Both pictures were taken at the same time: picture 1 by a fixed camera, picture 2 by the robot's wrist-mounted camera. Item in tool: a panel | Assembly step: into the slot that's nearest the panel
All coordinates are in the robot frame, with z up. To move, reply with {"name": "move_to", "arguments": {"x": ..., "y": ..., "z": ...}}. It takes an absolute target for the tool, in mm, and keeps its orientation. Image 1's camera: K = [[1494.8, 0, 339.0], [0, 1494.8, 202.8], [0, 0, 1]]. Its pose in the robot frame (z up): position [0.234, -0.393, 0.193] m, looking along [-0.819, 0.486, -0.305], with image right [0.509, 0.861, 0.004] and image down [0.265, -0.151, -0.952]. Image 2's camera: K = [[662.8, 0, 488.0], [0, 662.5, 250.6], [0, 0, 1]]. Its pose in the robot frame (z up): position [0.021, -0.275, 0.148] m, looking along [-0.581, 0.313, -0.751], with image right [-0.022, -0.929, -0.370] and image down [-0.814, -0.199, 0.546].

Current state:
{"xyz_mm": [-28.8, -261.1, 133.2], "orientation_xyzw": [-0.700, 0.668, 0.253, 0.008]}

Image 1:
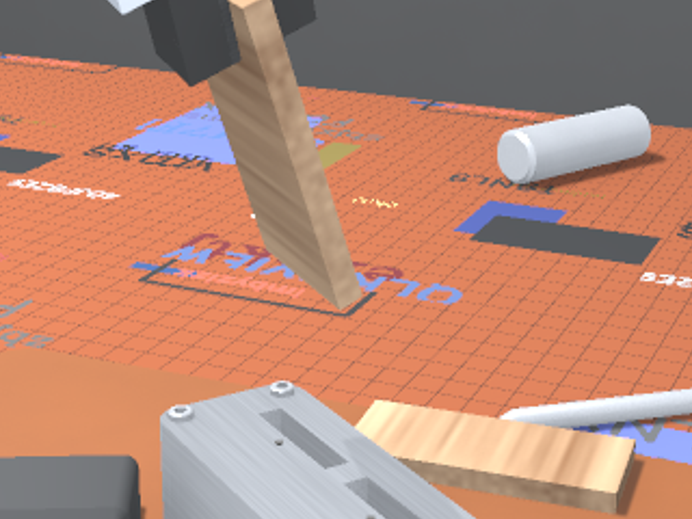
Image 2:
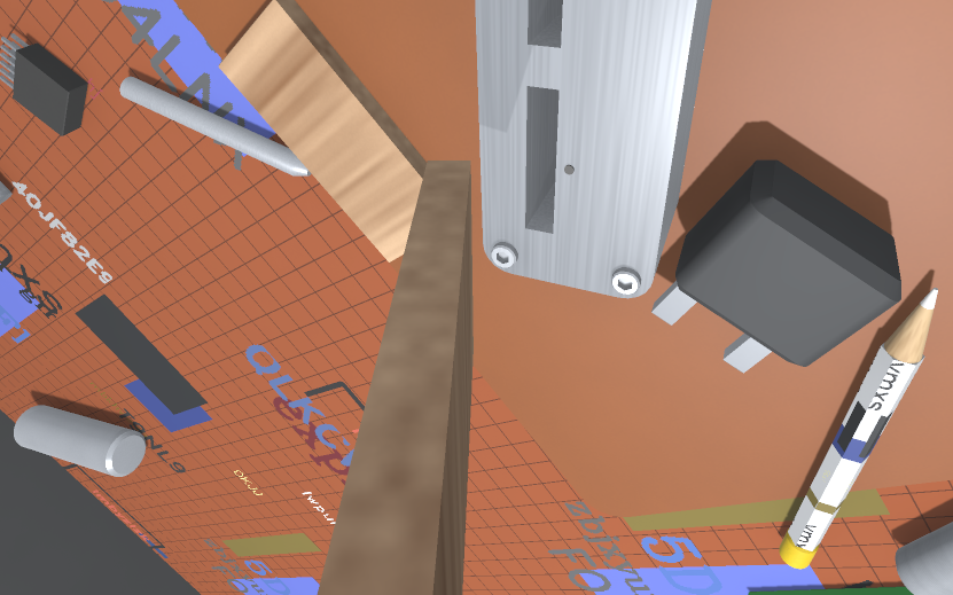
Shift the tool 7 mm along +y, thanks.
{"name": "move_to", "arguments": {"x": -28.8, "y": -254.1, "z": 133.2}}
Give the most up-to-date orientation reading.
[-0.700, 0.668, 0.253, 0.008]
